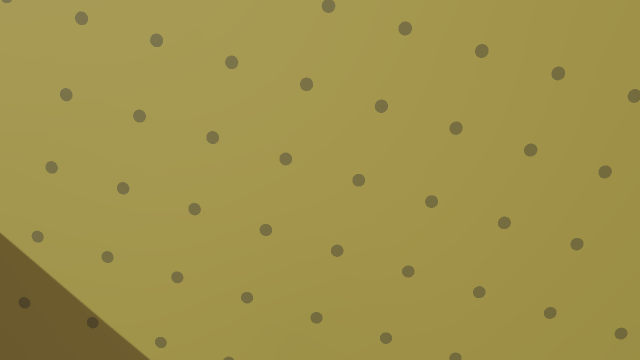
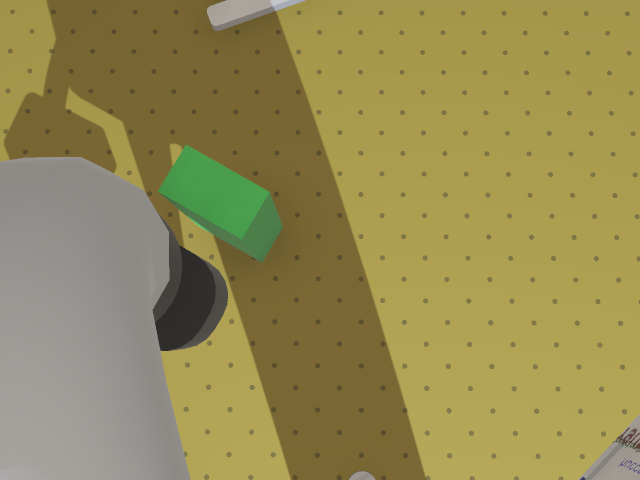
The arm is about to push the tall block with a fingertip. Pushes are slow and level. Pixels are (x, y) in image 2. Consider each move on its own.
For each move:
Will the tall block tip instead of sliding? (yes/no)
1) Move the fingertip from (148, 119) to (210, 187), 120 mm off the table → yes
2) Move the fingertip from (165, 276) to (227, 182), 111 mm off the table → yes
